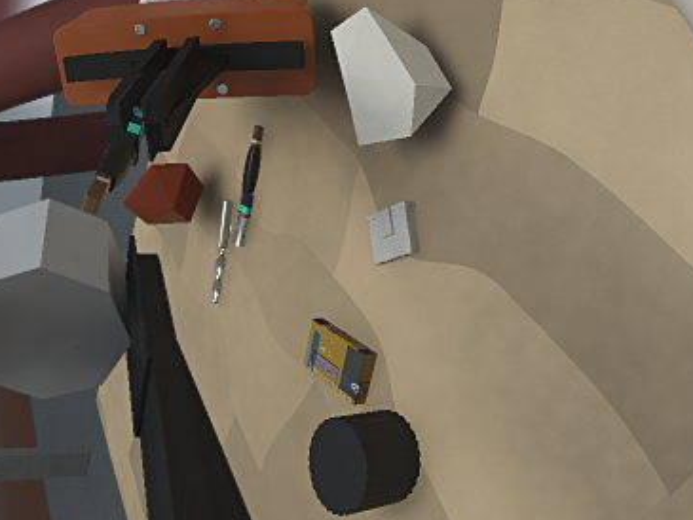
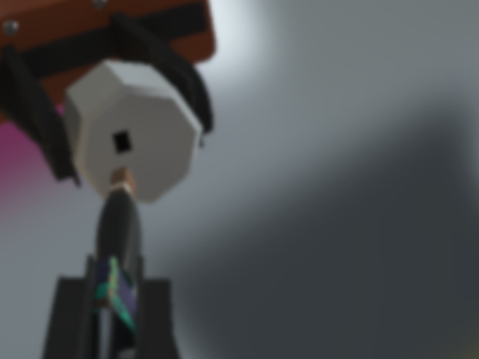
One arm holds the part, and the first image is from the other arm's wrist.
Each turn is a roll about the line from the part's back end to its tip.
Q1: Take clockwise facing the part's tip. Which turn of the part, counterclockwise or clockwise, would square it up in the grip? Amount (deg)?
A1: 23° counterclockwise
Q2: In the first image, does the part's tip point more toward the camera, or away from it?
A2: Toward
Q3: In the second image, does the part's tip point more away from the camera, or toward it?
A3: Away
